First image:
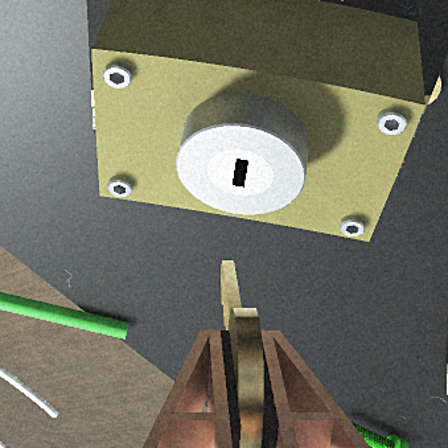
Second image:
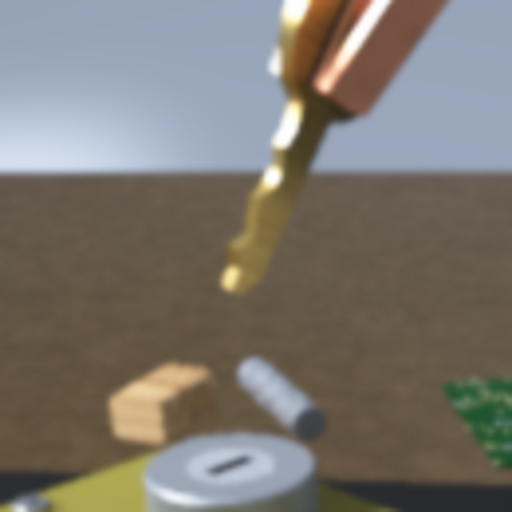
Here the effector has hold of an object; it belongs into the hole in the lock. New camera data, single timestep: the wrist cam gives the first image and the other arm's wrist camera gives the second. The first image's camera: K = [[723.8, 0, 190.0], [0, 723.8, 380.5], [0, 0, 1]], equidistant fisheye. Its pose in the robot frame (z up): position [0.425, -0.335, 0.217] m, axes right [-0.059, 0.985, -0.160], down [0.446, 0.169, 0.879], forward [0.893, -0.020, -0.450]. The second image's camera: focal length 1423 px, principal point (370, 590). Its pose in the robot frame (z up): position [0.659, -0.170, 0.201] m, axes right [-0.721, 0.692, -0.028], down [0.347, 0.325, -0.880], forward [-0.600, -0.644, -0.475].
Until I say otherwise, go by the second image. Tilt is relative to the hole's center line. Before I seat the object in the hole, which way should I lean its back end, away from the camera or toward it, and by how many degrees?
Toward the camera, by 14 degrees.

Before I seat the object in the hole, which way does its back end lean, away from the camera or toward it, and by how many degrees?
Away from the camera, by 14 degrees.

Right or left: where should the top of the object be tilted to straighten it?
left

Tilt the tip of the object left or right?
Right

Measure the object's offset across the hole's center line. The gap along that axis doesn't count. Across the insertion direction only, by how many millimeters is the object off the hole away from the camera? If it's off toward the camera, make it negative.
+1.1 mm
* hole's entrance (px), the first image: (240, 172)
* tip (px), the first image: (226, 273)
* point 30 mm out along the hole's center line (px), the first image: (220, 291)
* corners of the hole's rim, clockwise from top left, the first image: (236, 158), (249, 160), (244, 187), (231, 185)
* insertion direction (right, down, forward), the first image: [0.16, -0.88, 0.45]
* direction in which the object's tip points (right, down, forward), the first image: [-0.01, -0.54, 0.84]
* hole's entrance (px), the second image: (230, 465)
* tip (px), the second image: (231, 289)
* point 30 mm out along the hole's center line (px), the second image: (214, 276)
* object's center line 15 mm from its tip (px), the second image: (273, 195)
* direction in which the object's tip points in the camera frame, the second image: [-0.43, 0.89, 0.18]
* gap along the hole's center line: 27.6 mm
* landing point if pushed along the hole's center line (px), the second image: (244, 461)
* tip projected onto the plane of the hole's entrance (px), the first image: (244, 165)

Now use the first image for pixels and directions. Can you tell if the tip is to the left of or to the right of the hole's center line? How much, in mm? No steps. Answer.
0.5 mm right

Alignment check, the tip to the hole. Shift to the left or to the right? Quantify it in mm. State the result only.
0.5 mm left
